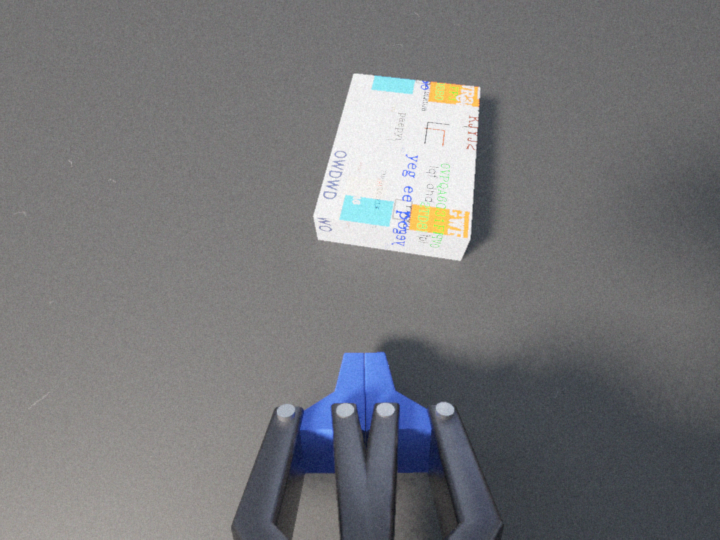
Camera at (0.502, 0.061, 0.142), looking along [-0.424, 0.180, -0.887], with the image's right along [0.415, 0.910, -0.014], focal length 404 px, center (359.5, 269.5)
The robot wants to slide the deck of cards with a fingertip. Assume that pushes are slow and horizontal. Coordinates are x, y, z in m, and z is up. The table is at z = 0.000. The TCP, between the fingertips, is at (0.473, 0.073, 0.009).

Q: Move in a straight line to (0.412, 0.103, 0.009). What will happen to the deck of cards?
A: It slides, and turns clockwise by about 5° (seen from above).

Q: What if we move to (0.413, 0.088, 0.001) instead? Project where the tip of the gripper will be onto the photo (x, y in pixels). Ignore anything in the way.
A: (337, 230)

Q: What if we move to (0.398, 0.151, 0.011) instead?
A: (453, 141)

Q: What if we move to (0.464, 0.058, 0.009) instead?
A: (311, 366)
